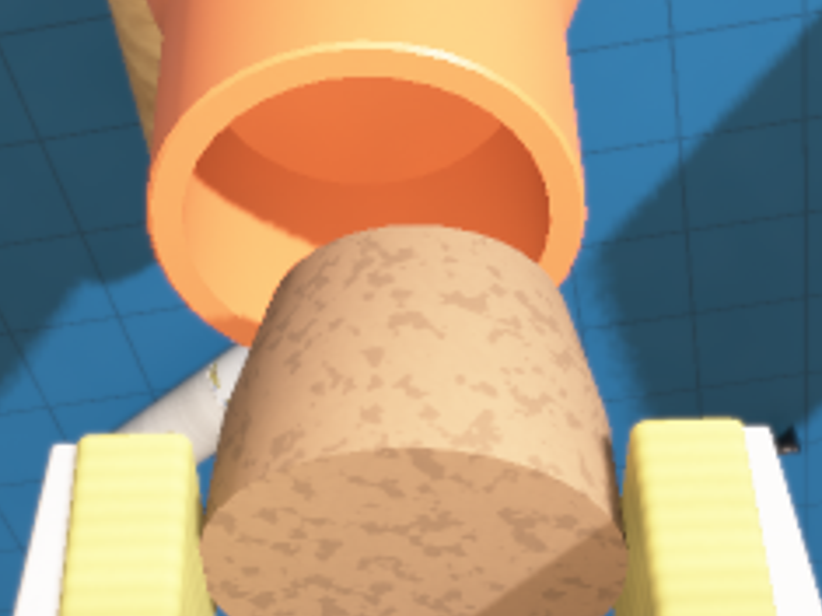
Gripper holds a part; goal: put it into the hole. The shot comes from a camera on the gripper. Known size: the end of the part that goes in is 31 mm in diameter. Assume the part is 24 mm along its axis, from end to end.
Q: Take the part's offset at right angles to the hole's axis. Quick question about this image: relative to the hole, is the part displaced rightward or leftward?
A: It's displaced rightward.

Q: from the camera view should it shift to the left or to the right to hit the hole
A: to the left

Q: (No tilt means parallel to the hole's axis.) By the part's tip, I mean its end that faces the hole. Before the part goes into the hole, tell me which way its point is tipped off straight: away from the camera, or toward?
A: Toward

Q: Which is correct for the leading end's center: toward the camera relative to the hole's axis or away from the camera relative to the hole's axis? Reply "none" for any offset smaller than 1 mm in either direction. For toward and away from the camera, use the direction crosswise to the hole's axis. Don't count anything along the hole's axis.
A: Away

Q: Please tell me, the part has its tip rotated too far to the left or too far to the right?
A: Too far to the right.

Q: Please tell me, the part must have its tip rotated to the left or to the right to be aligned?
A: To the left.
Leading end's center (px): (417, 327)
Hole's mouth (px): (366, 227)
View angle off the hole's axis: 42 degrees
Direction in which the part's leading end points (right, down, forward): [0.01, -0.85, 0.53]
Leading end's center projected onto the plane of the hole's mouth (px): (414, 244)
